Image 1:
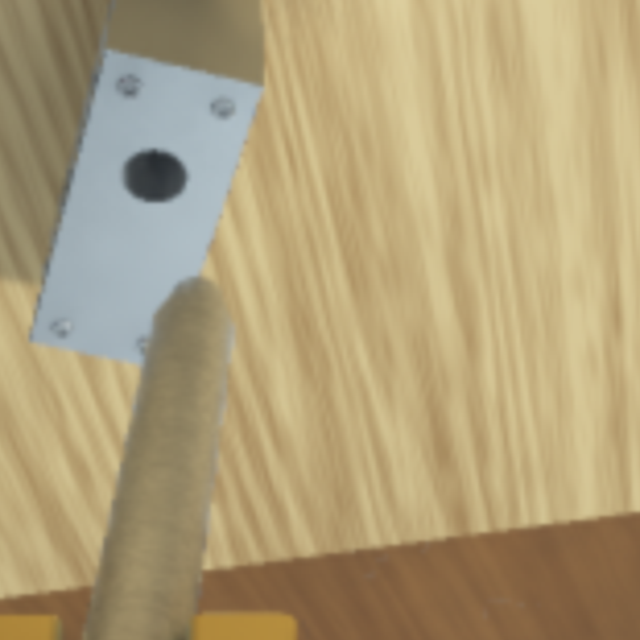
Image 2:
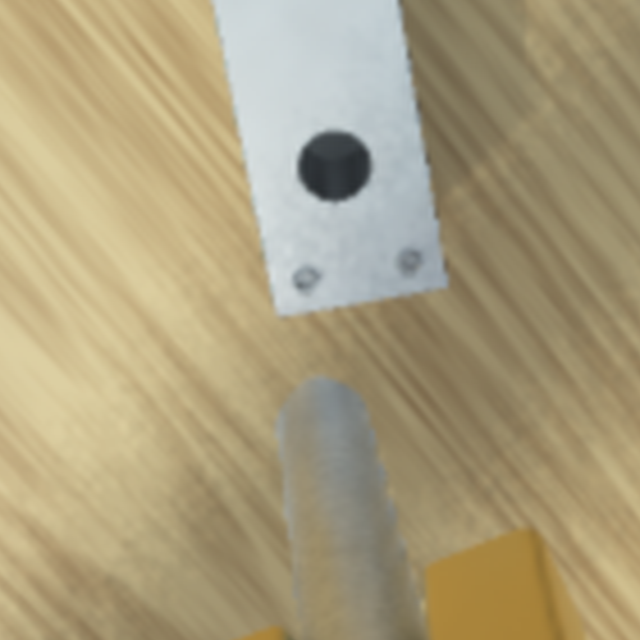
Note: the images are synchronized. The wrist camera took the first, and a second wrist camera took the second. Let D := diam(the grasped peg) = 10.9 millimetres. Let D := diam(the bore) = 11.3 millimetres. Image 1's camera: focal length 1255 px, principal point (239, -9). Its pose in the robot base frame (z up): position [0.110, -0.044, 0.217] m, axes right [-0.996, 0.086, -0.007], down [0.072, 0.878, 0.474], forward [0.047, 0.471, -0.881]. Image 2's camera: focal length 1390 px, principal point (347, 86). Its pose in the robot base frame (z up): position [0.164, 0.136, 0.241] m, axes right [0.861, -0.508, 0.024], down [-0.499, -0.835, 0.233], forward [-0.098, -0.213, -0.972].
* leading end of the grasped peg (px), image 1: (198, 295)
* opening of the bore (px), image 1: (154, 176)
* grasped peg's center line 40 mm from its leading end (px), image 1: (153, 552)
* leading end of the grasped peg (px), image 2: (319, 401)
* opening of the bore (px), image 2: (334, 166)
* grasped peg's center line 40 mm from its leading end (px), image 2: (354, 584)
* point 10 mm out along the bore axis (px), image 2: (335, 186)
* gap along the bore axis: 44.4 mm
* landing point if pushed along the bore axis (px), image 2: (317, 268)
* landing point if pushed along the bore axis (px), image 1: (208, 111)

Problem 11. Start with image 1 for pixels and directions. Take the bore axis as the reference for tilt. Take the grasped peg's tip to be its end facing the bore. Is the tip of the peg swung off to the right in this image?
Yes.

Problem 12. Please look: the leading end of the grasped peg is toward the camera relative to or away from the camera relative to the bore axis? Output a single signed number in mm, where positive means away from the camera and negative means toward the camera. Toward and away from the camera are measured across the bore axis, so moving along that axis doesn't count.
-14.2

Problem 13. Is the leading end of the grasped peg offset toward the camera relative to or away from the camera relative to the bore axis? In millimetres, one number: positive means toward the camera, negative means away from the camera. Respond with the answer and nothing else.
14.2

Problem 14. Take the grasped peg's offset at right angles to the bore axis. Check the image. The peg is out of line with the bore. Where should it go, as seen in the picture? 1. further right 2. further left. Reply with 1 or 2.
2

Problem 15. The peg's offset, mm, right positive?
8.0 mm

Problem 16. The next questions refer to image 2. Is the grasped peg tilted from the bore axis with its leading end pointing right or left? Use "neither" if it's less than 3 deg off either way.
left
